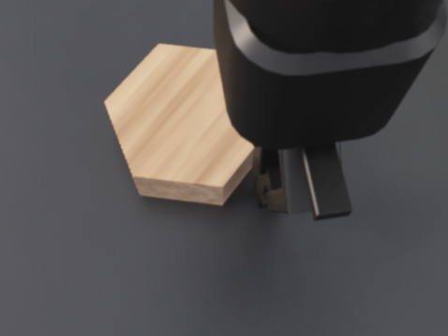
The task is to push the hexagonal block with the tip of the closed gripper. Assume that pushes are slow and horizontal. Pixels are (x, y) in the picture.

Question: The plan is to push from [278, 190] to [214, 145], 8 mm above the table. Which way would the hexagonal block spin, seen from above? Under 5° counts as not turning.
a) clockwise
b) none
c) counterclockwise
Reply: b
